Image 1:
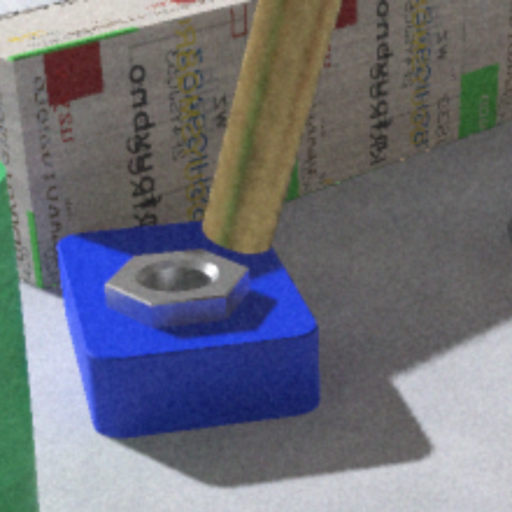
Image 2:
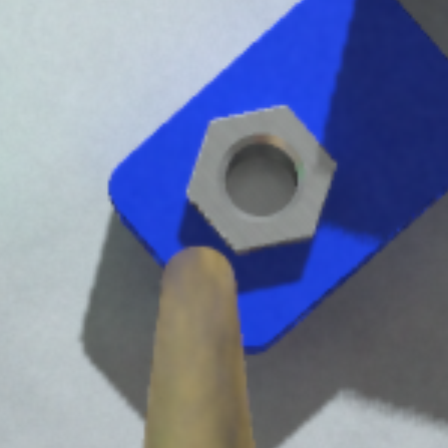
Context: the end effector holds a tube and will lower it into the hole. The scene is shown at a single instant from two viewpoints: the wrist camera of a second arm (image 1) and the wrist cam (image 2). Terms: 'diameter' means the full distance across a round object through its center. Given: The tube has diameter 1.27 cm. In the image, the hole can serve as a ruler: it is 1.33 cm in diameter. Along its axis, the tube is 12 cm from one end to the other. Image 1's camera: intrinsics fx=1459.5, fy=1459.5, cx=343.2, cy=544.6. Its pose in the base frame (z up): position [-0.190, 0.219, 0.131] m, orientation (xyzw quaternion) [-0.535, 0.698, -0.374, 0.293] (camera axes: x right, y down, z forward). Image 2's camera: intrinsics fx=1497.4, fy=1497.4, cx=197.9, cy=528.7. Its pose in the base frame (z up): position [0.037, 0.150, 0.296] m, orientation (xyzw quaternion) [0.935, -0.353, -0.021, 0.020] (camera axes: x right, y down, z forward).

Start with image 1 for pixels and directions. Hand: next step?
Swing the tube's upper end 15.9 degrees left and 8.7 degrees farther from the camera, pivoting on its tip. Move the tube 11.5 mm left and 20.4 mm farther from the camera. Then guide it straight in.
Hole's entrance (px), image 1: [177, 275]
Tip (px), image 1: [237, 233]
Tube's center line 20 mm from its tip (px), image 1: [265, 129]
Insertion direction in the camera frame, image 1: [0.01, 0.84, 0.55]
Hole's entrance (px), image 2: [261, 178]
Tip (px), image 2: [198, 283]
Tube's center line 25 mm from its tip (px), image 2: [198, 315]
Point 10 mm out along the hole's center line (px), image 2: [262, 167]
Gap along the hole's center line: 15.6 mm
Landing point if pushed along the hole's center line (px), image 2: [200, 292]
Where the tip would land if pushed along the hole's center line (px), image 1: [241, 315]

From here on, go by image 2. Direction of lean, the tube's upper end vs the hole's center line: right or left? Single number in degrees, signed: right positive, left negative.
1.4

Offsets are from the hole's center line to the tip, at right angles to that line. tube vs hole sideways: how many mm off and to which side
11.0 mm, left
